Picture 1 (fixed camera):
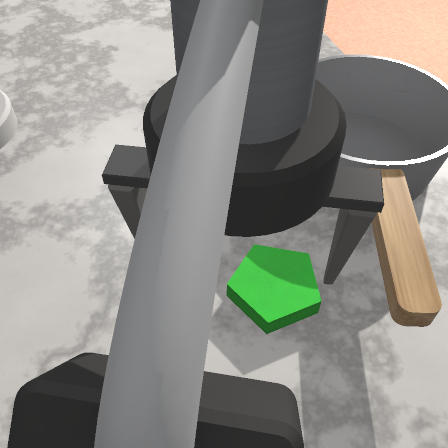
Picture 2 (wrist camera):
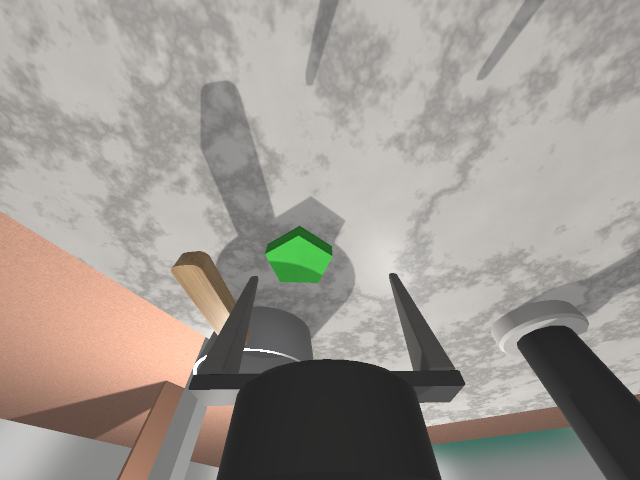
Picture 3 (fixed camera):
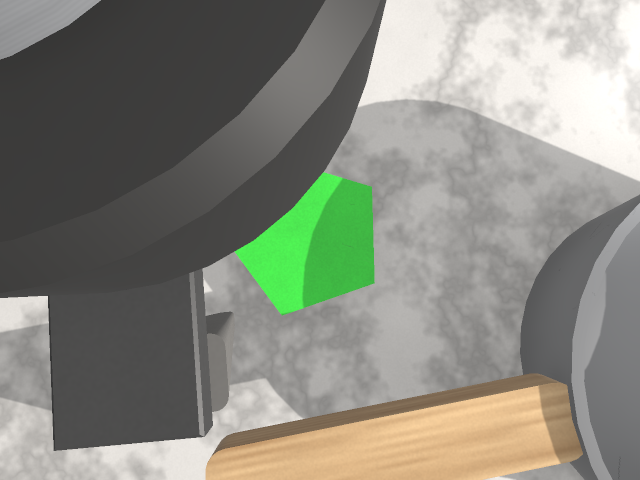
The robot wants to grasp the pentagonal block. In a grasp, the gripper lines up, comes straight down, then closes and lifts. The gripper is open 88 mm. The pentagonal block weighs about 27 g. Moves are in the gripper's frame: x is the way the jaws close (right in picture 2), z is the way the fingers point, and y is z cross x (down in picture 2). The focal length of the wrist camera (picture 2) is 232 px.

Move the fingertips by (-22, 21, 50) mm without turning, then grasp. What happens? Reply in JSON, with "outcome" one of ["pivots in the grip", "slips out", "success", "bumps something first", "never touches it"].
{"outcome": "success"}

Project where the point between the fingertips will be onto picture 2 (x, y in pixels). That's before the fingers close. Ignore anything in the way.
(298, 252)

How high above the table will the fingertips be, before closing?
2 mm

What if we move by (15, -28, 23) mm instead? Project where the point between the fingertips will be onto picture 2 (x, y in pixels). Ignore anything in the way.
(344, 222)

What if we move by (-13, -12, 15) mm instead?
(303, 248)

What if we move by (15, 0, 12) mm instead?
(343, 264)

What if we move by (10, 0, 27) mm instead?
(336, 250)

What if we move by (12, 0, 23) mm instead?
(339, 254)
